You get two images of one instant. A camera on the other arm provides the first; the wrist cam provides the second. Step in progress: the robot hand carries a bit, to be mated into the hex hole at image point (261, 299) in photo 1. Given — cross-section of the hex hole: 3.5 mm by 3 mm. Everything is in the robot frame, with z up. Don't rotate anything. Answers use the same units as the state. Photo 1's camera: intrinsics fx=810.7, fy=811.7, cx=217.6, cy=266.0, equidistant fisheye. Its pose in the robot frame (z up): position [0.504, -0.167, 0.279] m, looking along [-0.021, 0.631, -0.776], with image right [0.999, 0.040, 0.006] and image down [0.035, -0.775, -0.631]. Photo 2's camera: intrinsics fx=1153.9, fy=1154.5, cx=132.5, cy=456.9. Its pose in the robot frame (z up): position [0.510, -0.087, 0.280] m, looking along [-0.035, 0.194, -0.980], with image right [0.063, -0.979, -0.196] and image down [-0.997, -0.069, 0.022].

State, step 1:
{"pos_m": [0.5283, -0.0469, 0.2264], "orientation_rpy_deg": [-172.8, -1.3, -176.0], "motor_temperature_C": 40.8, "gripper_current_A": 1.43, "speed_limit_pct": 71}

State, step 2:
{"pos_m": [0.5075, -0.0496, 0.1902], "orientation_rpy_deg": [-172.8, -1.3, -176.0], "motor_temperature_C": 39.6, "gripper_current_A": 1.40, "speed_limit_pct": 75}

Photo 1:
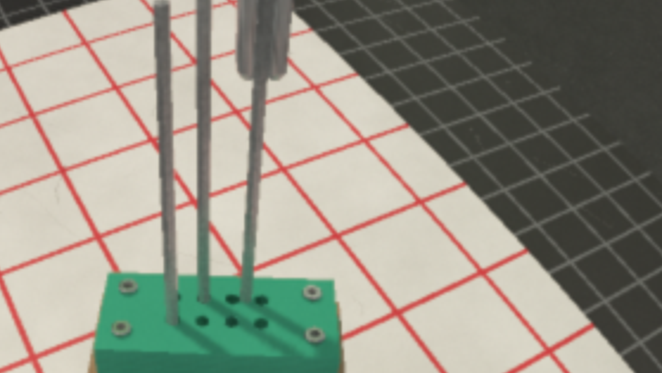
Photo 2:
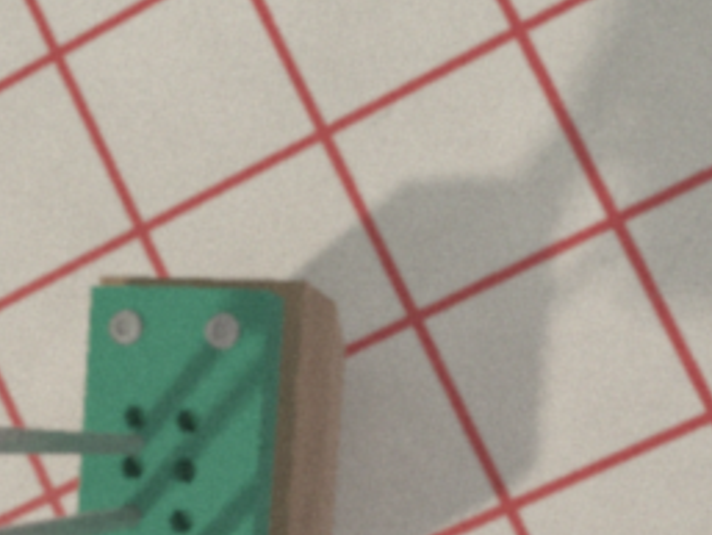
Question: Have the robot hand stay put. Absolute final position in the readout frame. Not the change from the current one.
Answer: [0.5075, -0.0496, 0.1902]
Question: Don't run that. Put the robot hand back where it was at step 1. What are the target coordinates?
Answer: [0.5283, -0.0469, 0.2264]
